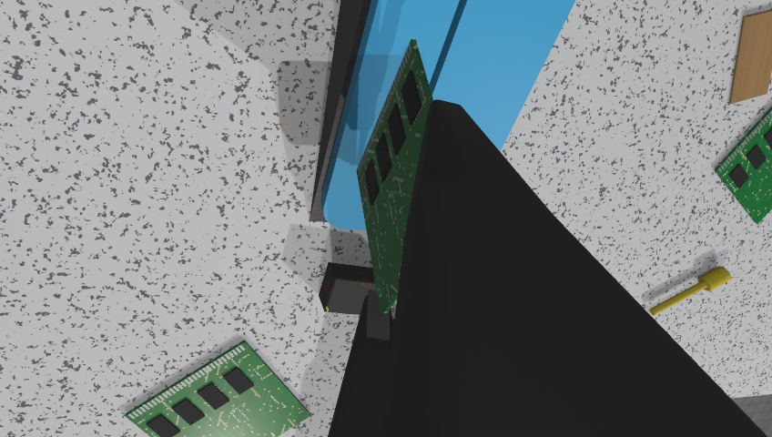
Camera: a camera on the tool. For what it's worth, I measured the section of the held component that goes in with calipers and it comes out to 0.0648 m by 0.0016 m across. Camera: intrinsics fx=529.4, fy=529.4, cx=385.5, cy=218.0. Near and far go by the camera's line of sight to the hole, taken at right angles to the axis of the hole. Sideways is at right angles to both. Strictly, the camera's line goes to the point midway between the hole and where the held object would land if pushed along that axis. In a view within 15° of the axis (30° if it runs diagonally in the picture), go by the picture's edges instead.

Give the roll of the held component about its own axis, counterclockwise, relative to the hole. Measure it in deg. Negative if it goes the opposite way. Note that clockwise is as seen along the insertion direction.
1
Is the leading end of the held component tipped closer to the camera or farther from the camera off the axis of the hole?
closer
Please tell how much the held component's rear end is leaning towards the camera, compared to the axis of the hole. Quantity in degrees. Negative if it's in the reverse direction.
-10
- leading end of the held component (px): [382, 113]
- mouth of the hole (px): [441, 61]
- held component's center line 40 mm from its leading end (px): [402, 205]
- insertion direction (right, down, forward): [-0.23, -0.68, 0.70]
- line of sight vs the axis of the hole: 34°
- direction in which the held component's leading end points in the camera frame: [-0.16, -0.83, 0.53]
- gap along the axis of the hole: 9 mm
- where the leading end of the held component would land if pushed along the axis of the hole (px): [376, 99]
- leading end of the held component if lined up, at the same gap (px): [449, 73]
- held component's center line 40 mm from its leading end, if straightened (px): [412, 184]
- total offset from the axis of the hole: 27 mm
